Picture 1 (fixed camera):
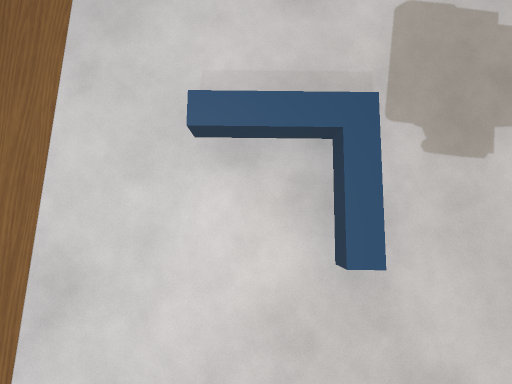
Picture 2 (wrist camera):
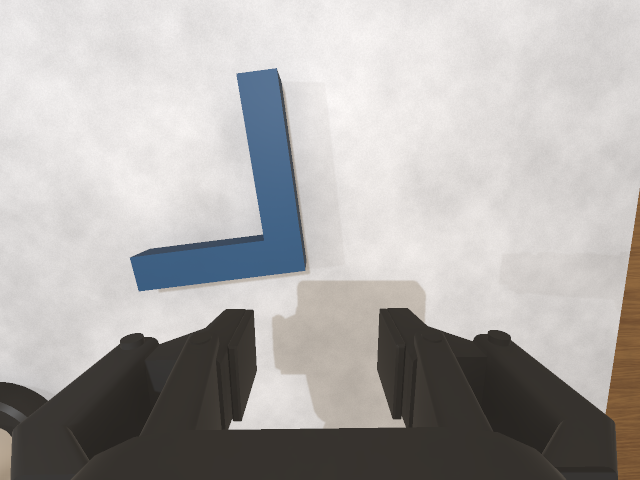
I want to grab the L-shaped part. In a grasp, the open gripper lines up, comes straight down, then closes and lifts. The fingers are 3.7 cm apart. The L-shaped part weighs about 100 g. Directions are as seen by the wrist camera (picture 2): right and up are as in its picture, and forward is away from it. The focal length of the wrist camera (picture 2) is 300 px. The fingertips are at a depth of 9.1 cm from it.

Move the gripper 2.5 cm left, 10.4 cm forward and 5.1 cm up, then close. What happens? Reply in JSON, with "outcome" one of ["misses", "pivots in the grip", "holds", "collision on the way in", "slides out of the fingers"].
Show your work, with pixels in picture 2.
Open fingertips: (251, 208) and (308, 208)
Their height above the table: 1.3 cm
Way in: clear.
The fingers overlap it by 1.0 cm from their tips.
Width at the pads: 2.5 cm
Once gripped, the pads press on it head-on.
Weight: about 100 g
Center of mass: (246, 214), 2.3 cm horizontally from the middle of where it's gripped
The pads can hold that.
Answer: {"outcome": "holds"}
